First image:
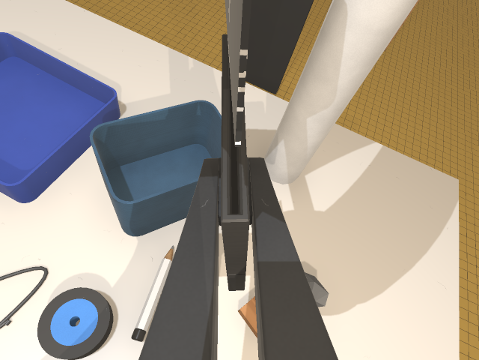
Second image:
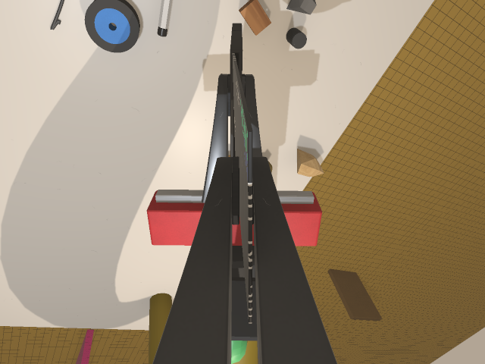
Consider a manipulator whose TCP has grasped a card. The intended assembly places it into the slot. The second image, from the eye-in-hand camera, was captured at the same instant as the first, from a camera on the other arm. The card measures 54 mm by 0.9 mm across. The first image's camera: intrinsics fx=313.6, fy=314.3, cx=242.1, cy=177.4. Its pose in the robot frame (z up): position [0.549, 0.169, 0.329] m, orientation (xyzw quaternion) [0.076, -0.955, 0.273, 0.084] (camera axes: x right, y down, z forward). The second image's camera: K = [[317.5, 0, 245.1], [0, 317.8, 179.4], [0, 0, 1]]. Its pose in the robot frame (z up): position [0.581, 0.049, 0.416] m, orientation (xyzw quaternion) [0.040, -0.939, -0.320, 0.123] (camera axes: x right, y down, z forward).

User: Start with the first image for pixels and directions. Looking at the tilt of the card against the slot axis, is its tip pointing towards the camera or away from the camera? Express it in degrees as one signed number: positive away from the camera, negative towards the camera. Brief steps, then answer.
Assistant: If it were straight, the card would be seen about 54° from end-on
It's seen about 60° from end-on
Its back end leans 60 - 54 = 6° away from the camera, so its tip points towards the camera
Final answer: -6

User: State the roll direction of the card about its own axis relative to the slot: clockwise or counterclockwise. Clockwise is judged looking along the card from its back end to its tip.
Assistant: counterclockwise

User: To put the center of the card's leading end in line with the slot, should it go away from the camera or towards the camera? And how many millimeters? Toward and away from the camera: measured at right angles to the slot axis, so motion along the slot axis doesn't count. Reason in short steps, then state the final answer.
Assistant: The first image: tip at [230, 55], slot at [233, 107]
The second image: tip at [235, 116], slot at [235, 112]
Let g be the gap along the axis, d the offset away from the first image's camera, and s the offset to the right in the first image
s ≈ -0.3 mm
In the first image it looks 10.6 mm out along the axis: 0.71 g + 0.71 d = 10.6
In the second image it looks 2.0 mm out along the axis: 0.42 g - 0.91 d - 0.01 s = 2.0
Solving: g = 11.7 mm, d = 3.2 mm
Final answer: 3.2 mm towards
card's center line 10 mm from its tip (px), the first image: [232, 5]
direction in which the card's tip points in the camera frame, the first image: [-0.06, 0.63, 0.78]
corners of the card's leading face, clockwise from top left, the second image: [232, 56], [234, 56], [237, 166], [235, 166]
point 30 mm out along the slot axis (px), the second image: [235, 143]
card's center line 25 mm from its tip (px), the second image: [237, 138]
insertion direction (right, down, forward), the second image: [-0.02, -0.60, 0.80]
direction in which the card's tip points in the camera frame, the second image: [-0.07, -0.50, 0.86]
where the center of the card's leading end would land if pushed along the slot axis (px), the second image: [235, 105]
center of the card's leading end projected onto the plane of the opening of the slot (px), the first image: [231, 97]

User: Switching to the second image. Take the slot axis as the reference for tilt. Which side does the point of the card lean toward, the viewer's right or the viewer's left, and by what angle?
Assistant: The viewer's left, 3°

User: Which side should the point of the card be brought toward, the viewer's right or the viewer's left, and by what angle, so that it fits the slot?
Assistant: The viewer's right, 3°
